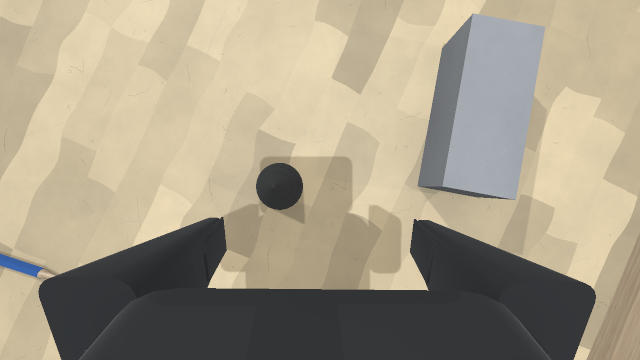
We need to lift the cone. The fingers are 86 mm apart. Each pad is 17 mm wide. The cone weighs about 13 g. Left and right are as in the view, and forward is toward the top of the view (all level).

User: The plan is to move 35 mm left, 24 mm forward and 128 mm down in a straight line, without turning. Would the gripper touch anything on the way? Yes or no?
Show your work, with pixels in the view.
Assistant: Path of the gripper's tip: [318, 234] to [279, 184]
Height above the table: 115 mm to -14 mm
After 119 mm, a finger hits the table at [231, 197].
Answer: Yes
